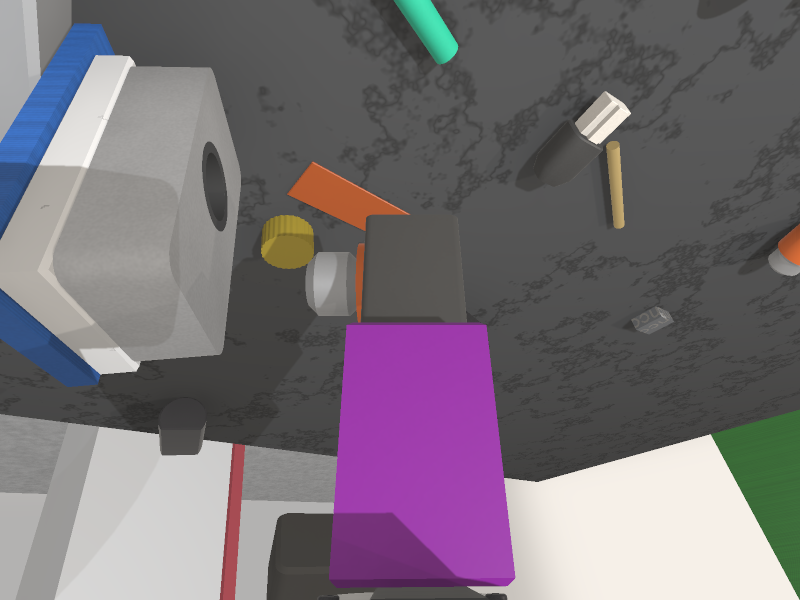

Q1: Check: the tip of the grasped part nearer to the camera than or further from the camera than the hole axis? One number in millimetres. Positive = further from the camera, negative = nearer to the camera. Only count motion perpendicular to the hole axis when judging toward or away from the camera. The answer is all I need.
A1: -5.5

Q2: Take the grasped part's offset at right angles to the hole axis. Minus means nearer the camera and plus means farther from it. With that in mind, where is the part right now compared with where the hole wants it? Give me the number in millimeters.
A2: -5.5 mm

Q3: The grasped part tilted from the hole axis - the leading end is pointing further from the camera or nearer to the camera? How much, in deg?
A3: 8° further

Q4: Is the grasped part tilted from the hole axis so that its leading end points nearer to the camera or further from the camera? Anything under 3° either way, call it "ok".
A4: Further

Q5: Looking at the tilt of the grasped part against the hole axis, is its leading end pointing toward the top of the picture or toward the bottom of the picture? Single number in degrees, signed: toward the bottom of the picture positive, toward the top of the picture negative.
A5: -3

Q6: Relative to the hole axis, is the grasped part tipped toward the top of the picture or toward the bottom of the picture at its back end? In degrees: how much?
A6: 3° down
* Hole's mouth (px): x=216, y=187
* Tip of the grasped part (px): x=310, y=284
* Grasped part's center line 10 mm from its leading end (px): x=345, y=284
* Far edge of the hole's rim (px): x=224, y=190
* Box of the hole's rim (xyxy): [205, 152, 225, 221]
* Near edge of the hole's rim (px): x=206, y=183
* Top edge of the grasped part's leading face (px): x=309, y=261
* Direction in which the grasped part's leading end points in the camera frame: [-1.00, 0.00, -0.02]
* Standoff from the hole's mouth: 23.9 mm
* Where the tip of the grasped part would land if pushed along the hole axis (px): x=221, y=289
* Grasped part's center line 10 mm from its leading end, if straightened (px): x=345, y=282
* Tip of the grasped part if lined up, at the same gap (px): x=304, y=185
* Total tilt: 9°
